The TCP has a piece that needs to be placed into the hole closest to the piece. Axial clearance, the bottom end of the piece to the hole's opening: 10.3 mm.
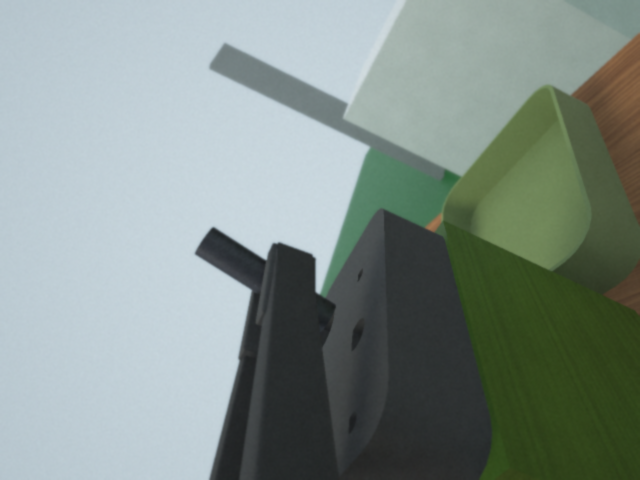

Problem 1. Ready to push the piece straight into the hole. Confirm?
No. Tilt the piece's back end 9° toward the bottom of the picture, pivoting on its tip. Move the piece 1.1 mm toward the bottom of the picture and 2.0 mm to the near side. Then slide it straight in.

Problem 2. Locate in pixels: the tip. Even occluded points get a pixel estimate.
(326, 318)

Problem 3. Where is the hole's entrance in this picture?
(356, 334)

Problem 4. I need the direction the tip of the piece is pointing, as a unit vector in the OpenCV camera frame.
[0.83, 0.54, 0.11]

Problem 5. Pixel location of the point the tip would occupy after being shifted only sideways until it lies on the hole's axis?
(326, 322)

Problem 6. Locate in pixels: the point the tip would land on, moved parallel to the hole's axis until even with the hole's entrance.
(356, 330)
